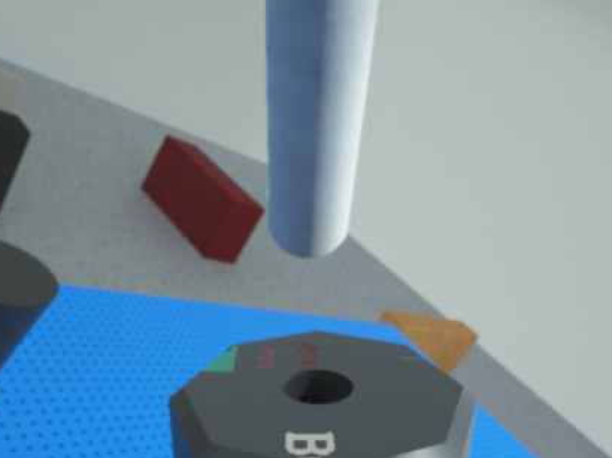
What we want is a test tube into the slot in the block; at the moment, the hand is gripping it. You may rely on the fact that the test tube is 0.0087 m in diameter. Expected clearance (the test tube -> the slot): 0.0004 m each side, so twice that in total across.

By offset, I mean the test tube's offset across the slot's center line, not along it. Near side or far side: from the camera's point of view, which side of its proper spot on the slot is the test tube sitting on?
Near side

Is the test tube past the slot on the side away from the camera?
No

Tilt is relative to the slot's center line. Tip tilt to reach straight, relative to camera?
33° toward the camera.

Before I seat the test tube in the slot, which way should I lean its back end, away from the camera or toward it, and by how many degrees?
Away from the camera, by 33 degrees.

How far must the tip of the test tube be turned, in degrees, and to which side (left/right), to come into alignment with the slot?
2 degrees, right
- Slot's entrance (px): (317, 386)
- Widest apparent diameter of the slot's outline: 72 px
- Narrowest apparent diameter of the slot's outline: 35 px
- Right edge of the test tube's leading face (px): (342, 232)
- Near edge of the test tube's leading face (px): (306, 258)
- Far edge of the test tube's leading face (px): (309, 206)
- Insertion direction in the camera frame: [0.00, 0.93, 0.38]
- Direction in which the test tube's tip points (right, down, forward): [-0.02, 0.58, 0.82]
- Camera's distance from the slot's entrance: 8.0 cm
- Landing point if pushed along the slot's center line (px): (306, 399)
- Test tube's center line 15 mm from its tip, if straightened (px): (309, 88)
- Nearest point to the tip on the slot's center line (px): (320, 224)
